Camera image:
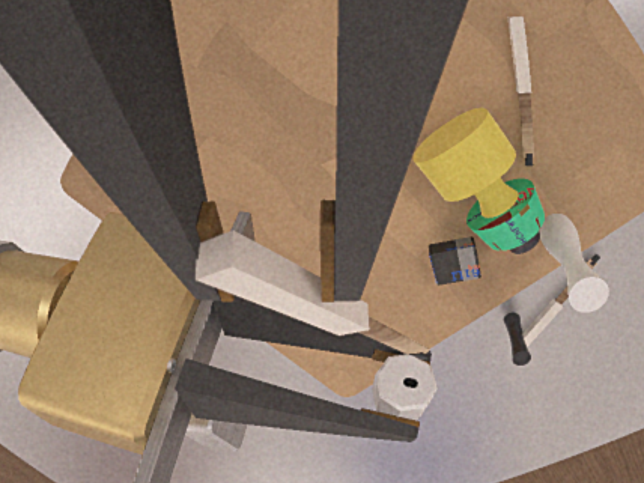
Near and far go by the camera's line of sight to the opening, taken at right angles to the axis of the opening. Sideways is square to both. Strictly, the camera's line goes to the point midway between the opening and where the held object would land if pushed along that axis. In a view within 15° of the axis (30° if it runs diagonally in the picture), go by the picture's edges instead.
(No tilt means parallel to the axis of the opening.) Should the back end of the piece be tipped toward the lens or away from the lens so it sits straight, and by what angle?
Away from the lens, 26.0°

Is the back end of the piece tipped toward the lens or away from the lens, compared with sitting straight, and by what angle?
Toward the lens, 26.0°

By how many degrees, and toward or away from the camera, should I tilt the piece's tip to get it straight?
26.0 degrees, toward the camera.

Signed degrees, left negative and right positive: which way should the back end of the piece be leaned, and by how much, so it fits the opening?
+22.1°

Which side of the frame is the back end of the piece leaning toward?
Left

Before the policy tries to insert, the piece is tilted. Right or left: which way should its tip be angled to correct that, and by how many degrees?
Left, 22.1 degrees
